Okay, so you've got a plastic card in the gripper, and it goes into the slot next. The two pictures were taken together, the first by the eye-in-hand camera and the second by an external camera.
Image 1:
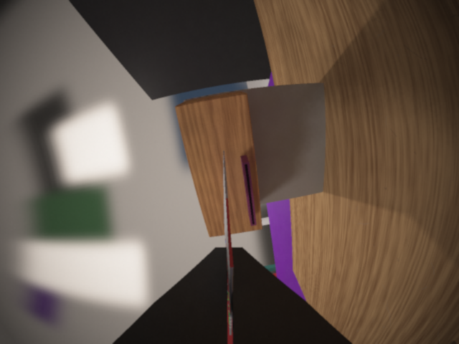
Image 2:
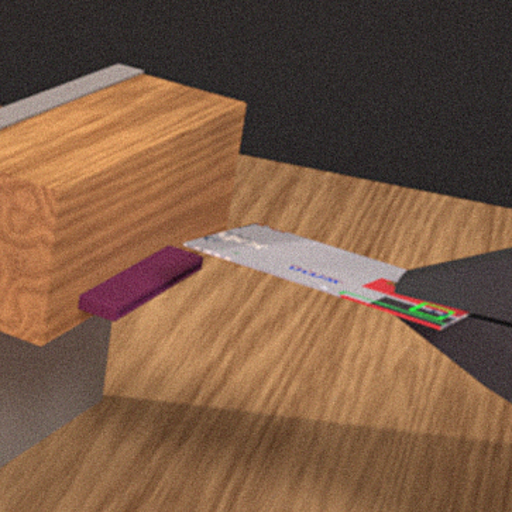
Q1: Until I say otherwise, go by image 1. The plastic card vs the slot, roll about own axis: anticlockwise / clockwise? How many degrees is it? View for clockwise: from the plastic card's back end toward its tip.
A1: clockwise, 9°
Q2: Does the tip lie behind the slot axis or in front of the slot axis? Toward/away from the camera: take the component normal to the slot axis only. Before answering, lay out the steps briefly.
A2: Image 1: tip at (224, 188), slot at (250, 197)
Image 2: tip at (220, 233), slot at (160, 288)
Let g be the gap along the axis, d the offset away from image 1's camera, and s the offset to the right in image 1
s ≈ -17.3 mm
In image 1 it looks -10.0 mm out along the axis: 0.55 g + 0.83 d + 0.09 s = -10.0
In image 2 it looks 12.6 mm out along the axis: 0.91 g - 0.37 d + 0.18 s = 12.6
Solving: g = 10.3 mm, d = -17.0 mm
Answer: in front
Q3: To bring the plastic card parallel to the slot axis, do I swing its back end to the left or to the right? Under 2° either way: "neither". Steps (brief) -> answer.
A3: Tip at (224, 188)
50 mm back along its center line: (226, 241)
If it were straight, that would be at (226, 241)
The difference has a component of 0.0 px to the left
At about 2.15 px/mm, that's 0.0 / 2.15 = 0.0 mm
Its back end leans asin(0.0 / 50) = 0° that way
Answer: neither
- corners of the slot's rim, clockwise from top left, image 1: (244, 164), (247, 164), (254, 223), (252, 224)
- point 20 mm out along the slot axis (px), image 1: (254, 213)
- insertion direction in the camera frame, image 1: [-0.05, -0.43, 0.90]
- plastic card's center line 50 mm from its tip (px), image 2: (361, 278)
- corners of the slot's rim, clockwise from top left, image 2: (118, 310), (200, 261), (199, 267), (117, 316)
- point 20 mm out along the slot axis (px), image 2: (214, 306)
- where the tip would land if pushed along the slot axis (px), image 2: (193, 224)
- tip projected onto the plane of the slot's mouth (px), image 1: (223, 181)
